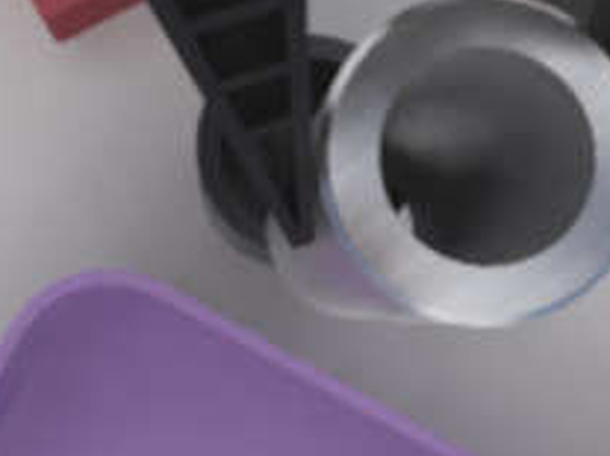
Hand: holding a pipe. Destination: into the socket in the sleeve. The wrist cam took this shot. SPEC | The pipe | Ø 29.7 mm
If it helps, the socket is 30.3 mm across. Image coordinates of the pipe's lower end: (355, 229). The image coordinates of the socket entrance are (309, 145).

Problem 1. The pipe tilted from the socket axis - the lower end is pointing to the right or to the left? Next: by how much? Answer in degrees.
0.0 deg
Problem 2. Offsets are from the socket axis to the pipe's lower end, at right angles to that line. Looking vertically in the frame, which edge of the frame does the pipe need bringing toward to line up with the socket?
The top edge
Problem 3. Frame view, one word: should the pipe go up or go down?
up
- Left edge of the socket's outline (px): (219, 144)
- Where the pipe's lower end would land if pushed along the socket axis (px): (355, 229)
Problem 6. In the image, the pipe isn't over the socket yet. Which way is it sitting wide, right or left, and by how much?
Right, 7.8 mm
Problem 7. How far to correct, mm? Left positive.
7.8 mm
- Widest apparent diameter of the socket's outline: 180 px
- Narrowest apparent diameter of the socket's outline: 177 px
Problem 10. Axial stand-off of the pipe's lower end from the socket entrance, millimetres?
Unclear when looking along the axis: about 0 to 13 mm. A side view would help.
